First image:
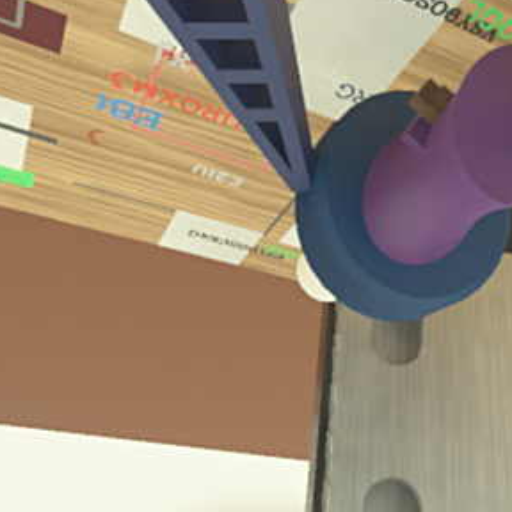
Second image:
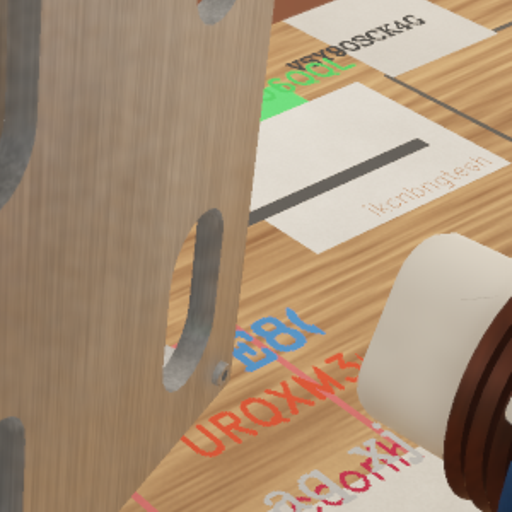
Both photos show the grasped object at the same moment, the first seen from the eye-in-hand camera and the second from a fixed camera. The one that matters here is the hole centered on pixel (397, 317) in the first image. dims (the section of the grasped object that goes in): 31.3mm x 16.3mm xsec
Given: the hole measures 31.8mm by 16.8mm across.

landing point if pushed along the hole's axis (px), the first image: (328, 291)
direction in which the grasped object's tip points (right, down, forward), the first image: [-0.52, 0.34, 0.79]

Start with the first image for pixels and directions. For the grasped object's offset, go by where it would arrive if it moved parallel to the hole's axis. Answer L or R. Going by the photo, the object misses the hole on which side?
L

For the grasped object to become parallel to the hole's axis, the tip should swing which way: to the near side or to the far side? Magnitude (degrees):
1 degree to the near side

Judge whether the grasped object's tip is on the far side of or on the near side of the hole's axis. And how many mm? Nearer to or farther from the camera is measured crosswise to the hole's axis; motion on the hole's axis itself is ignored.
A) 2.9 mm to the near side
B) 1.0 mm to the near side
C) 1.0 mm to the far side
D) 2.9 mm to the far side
C

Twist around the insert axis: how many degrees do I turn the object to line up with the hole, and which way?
28°, counterclockwise

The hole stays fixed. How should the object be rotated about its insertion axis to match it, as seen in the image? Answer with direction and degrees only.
counterclockwise 28 degrees
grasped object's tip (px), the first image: (336, 255)
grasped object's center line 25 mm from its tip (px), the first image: (377, 225)
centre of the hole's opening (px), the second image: (193, 301)

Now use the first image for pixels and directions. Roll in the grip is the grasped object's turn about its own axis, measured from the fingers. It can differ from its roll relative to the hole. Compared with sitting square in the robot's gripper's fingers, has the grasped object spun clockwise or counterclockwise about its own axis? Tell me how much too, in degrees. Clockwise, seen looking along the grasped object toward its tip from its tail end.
31 degrees clockwise
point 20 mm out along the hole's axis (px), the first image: (409, 291)
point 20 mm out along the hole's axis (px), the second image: (320, 352)
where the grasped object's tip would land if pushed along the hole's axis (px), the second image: (254, 265)
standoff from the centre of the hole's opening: 25.2 mm

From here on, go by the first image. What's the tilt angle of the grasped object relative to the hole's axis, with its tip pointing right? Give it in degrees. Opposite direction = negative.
-20

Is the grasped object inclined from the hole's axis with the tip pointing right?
no
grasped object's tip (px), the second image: (409, 323)
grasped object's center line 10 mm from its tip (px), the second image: (465, 352)
